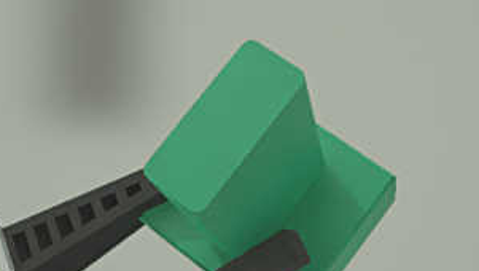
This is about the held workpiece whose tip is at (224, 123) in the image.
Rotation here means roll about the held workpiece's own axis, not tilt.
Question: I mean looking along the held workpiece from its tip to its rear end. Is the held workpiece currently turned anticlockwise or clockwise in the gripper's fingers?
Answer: Anticlockwise
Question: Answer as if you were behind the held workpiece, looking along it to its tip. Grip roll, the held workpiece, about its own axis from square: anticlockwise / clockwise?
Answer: Clockwise
